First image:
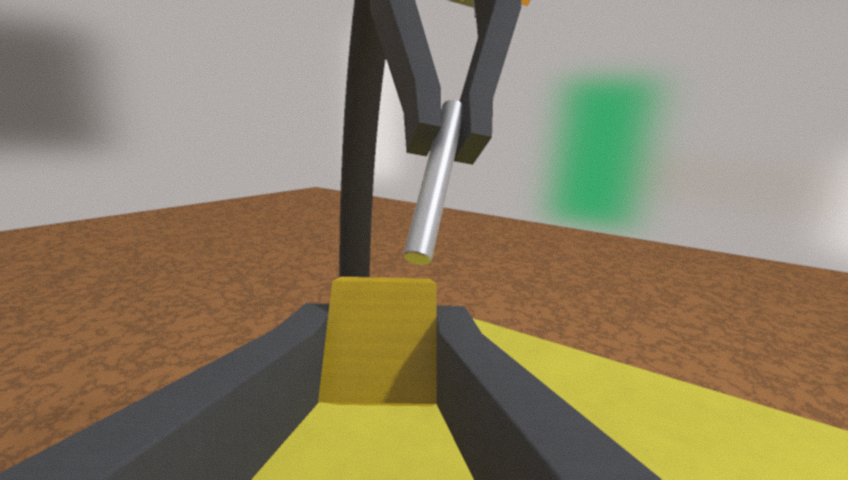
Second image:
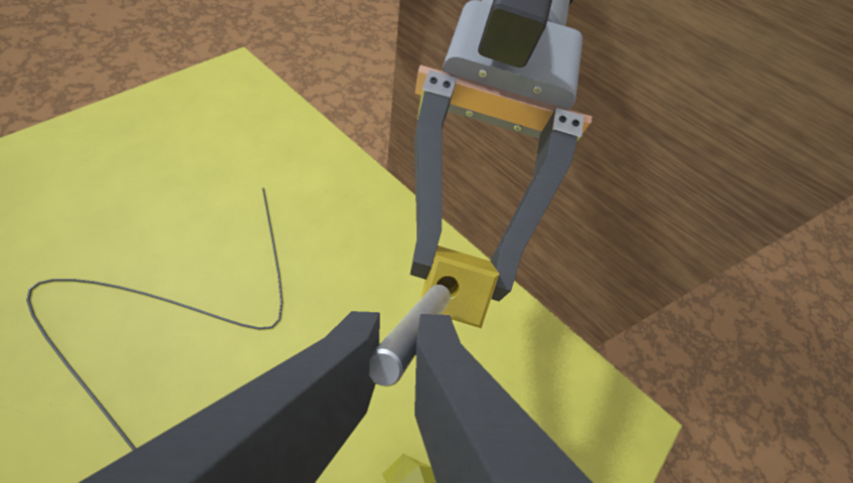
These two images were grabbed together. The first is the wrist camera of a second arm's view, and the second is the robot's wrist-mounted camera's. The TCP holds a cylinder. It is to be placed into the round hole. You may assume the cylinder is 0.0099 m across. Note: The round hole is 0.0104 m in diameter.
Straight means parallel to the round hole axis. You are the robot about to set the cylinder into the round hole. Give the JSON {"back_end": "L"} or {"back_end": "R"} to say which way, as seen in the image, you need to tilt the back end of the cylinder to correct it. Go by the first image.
{"back_end": "L"}
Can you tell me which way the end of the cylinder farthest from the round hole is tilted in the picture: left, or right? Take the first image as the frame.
Right
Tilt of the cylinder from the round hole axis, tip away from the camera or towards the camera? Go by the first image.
towards
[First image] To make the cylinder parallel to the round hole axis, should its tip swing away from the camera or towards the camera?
away
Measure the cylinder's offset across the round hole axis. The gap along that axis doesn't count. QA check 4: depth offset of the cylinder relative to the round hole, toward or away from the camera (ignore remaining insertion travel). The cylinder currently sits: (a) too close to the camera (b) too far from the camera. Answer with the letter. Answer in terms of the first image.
b
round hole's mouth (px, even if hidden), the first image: (405, 288)
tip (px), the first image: (416, 259)
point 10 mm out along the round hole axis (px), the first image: (406, 259)
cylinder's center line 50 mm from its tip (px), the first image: (443, 147)
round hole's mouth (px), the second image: (447, 287)
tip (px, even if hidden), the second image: (439, 295)
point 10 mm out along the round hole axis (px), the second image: (448, 293)
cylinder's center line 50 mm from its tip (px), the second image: (407, 337)
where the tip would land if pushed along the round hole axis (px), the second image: (439, 289)
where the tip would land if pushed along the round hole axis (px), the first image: (416, 290)
